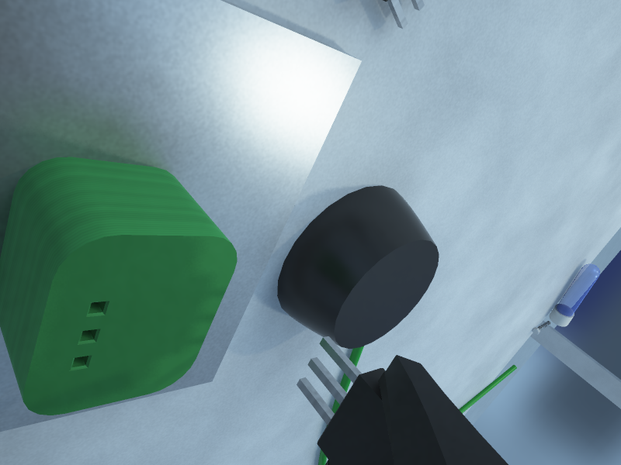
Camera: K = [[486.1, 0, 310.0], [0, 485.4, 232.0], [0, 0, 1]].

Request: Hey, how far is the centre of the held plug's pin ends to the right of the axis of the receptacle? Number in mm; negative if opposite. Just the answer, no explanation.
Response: 26.0

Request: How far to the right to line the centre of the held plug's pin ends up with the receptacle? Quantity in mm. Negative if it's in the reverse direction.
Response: -26.0

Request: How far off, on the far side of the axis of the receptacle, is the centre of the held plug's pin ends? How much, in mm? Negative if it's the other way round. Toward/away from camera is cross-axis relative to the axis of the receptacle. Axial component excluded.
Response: 24.7

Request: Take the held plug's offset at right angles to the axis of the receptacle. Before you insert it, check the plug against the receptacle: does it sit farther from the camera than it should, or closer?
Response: Farther
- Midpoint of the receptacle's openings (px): (89, 336)
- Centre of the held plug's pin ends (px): (312, 360)
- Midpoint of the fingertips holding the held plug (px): (365, 418)
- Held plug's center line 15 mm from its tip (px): (366, 427)
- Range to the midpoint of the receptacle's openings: 7.6 cm
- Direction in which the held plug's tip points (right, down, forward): [-0.58, -0.56, 0.59]
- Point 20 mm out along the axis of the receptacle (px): (143, 454)
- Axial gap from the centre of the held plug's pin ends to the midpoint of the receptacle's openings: 11.7 mm
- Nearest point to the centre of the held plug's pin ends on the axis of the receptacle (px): (118, 400)
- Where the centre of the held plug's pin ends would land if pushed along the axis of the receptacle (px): (276, 317)
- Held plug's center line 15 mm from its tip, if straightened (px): (366, 427)
